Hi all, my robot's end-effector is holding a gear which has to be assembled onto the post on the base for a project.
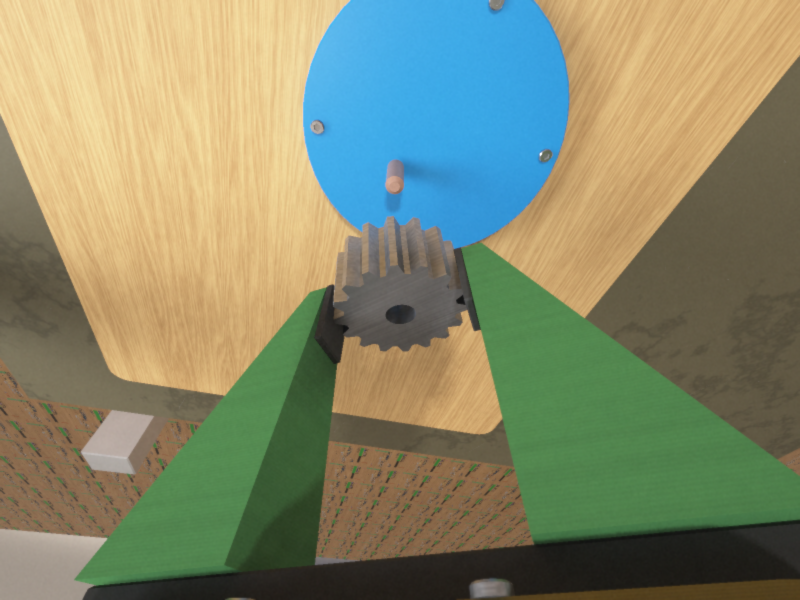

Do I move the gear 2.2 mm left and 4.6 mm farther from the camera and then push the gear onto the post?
Not yet. That move goes the wrong way. Swing the gear's tail end 5° left and 9° closer to the camera, pivoting on its leading end. Move the gear 2.2 mm left and 4.6 mm closer to the camera. Then guide it straight on.

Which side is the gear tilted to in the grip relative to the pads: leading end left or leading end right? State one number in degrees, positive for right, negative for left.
-1
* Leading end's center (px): (396, 265)
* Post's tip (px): (394, 186)
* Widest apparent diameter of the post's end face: 10 px
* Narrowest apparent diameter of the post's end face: 10 px
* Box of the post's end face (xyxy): [389, 181, 399, 191]
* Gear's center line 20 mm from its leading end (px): (400, 309)
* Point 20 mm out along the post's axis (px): (393, 204)
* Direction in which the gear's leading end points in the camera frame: [-0.06, -0.75, 0.66]
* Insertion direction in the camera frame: [0.01, -0.63, 0.77]
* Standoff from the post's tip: 60.6 mm
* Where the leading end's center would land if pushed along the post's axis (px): (398, 196)
